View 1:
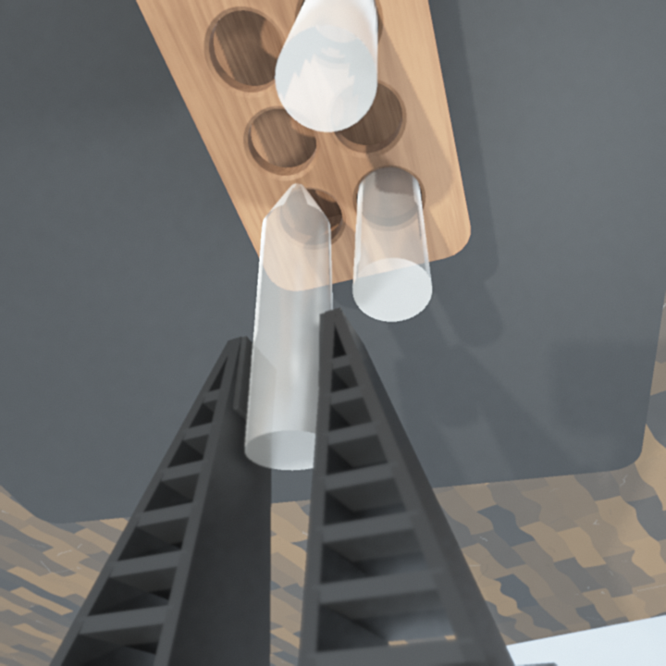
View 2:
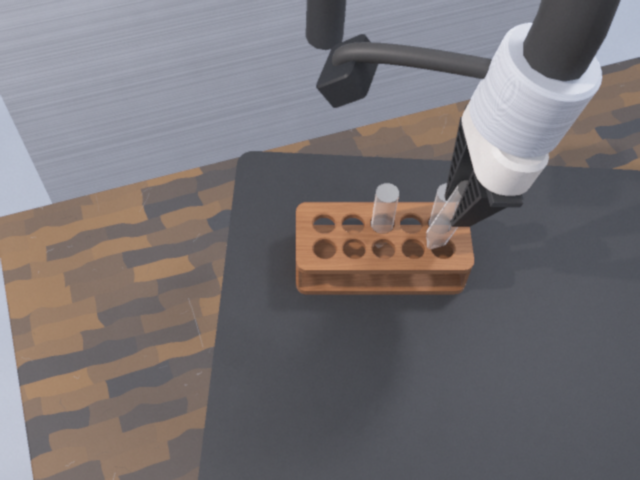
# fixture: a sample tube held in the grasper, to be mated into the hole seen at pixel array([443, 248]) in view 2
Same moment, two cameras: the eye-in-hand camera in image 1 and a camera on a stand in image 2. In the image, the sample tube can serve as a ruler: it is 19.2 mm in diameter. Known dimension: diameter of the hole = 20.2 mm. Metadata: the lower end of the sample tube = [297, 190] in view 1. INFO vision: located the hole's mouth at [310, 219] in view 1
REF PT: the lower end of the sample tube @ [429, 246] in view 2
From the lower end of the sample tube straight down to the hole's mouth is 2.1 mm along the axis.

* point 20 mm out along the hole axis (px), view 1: [304, 254]
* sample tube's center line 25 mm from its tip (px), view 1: [296, 248]
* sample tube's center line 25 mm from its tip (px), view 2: [440, 231]
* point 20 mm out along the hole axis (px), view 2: [446, 236]
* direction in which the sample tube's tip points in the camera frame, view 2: [-0.25, 0.52, 0.82]
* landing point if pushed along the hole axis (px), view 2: [429, 248]
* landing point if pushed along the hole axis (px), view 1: [298, 186]
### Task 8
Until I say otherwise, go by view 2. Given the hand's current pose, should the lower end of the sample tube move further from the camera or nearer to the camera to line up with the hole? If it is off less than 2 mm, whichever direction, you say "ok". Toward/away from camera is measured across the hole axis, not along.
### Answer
further
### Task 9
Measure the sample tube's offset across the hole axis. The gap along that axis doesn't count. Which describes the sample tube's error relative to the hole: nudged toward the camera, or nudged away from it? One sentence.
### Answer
It's nudged toward the camera.
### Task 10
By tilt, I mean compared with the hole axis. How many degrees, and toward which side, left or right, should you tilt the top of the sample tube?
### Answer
11.9 degrees, left
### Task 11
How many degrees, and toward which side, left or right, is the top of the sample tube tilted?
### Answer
11.9 degrees, right
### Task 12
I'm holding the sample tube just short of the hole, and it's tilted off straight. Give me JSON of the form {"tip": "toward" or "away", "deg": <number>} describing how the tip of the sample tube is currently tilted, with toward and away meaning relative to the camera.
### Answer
{"tip": "toward", "deg": 5.0}
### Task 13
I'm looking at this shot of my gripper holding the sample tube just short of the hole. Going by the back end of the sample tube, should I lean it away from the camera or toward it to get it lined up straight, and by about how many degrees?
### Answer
Toward the camera, 5.0°
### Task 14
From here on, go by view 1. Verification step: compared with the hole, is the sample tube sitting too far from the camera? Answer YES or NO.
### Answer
NO
